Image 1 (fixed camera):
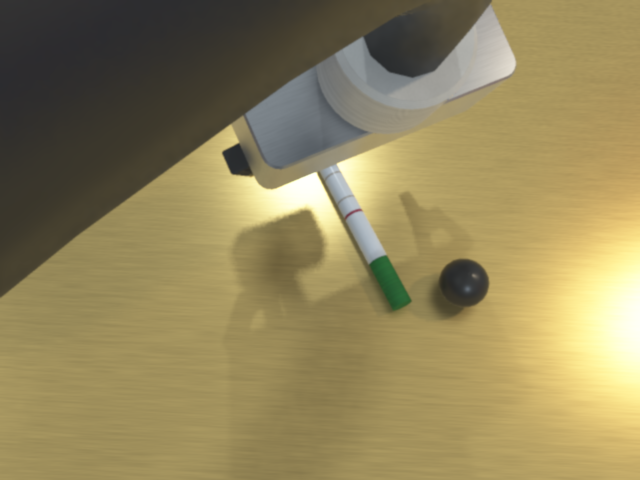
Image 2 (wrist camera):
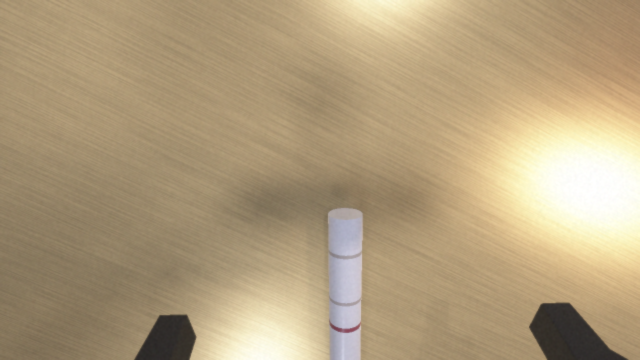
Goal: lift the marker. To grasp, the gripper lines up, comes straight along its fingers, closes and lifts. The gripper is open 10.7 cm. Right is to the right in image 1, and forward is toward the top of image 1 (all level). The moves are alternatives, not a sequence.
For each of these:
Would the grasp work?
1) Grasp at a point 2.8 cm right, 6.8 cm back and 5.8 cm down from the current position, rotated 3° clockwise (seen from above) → Yes
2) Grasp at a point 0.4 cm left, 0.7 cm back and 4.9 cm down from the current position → No
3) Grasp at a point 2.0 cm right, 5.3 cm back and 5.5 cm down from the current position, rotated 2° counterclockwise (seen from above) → Yes
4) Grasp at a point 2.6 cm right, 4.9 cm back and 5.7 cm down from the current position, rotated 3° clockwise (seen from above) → Yes
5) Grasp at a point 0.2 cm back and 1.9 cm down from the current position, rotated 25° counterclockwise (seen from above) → No
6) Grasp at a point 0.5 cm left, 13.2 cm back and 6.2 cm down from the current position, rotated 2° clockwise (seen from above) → No
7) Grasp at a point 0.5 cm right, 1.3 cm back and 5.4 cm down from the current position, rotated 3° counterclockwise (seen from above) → Yes
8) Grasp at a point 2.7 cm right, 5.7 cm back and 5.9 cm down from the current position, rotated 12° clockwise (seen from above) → Yes
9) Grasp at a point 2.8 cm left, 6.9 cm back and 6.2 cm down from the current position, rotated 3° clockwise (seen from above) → No
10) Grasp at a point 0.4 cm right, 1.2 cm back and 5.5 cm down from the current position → Yes
